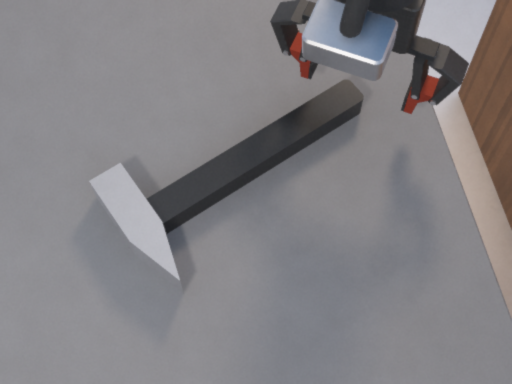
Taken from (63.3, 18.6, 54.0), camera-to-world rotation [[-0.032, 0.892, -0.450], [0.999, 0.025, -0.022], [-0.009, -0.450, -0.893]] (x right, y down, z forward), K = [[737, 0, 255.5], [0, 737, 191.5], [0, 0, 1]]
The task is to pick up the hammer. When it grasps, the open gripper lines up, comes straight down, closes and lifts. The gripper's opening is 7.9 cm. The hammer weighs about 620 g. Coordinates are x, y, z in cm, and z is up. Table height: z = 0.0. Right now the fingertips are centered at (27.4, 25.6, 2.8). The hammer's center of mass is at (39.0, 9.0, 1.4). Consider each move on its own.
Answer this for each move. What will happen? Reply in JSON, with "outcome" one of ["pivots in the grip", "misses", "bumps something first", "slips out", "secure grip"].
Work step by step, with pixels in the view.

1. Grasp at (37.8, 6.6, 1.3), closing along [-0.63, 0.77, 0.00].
Open fingertips: (79, 228) and (163, 173)
Their height above the table: 1.3 cm
Way in: clear.
The fingers overlap it by 1.6 cm from their tips.
Width at the pads: 2.9 cm
Once gripped, the pads press on it head-on.
Weight: about 620 g
Center of mass: (150, 213), 2.6 cm horizontally from the middle of where it's gripped
The pads can hold that.
Answer: {"outcome": "secure grip"}

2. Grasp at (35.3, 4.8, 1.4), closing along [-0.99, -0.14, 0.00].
Open fingertips: (101, 130) and (103, 215)
Their height above the table: 1.4 cm
Way in: a finger hits the hammer at (111, 207).
Answer: {"outcome": "bumps something first"}

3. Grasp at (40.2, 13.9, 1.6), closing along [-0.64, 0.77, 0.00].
Open fingertips: (169, 258) and (251, 201)
Their height above the table: 1.6 cm
Way in: a finger hits the hammer at (173, 261).
Answer: {"outcome": "bumps something first"}

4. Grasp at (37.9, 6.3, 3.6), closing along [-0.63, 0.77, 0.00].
Open fingertips: (68, 217) and (155, 161)
Their height above the table: 3.6 cm
Way in: clear.
Between the pads: nothing. They close 0.7 cm short of it.
Answer: {"outcome": "misses"}

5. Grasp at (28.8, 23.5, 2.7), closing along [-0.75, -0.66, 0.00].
Open fingertips: (302, 70) and (366, 132)
Their height above the table: 2.7 cm
Way in: clear.
Between the pads: nothing. They close 0.5 cm short of it.
Answer: {"outcome": "misses"}
